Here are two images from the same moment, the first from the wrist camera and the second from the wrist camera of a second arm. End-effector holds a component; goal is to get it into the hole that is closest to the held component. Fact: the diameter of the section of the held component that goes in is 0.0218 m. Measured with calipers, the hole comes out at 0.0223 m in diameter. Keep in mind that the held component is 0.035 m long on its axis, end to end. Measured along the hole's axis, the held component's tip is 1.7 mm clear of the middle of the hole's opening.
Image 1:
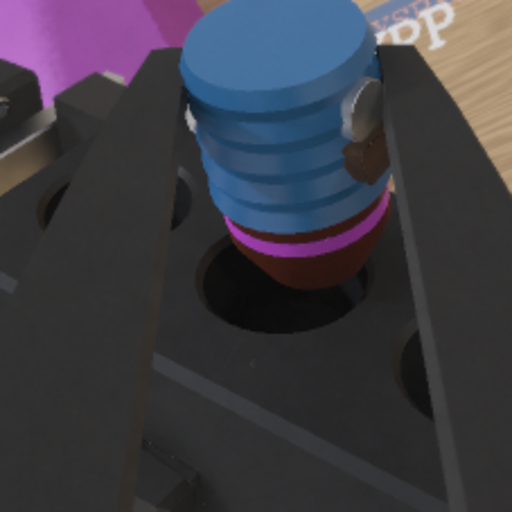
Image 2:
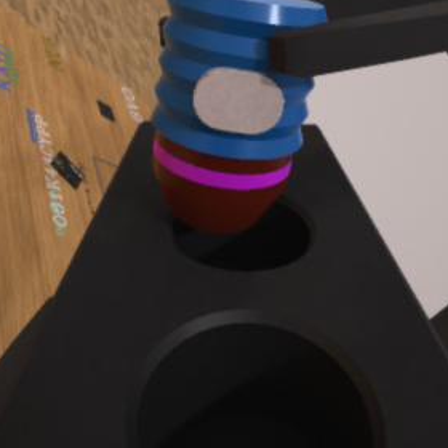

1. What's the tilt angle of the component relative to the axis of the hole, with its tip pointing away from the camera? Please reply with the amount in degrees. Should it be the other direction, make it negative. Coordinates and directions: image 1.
5
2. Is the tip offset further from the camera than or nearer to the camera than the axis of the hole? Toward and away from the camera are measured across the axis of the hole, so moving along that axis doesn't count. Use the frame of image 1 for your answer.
further
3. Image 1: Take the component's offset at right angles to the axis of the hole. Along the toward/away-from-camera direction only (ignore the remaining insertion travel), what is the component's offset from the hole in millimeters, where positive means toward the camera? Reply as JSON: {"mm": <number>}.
{"mm": -2.2}
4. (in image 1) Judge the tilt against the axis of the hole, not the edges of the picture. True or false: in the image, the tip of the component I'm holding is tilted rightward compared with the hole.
True
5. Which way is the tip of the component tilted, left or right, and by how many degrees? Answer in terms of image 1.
Right, 6 degrees
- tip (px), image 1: (316, 250)
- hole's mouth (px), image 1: (284, 272)
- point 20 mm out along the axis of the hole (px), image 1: (274, 147)
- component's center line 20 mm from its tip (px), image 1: (293, 135)
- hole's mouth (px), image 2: (241, 222)
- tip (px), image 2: (213, 206)
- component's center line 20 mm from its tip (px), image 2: (232, 91)
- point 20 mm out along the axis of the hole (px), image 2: (245, 104)
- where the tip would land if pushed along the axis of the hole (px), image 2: (213, 215)
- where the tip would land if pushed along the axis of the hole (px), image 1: (316, 259)
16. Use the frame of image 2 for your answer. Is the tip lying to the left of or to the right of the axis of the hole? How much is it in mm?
4.6 mm left
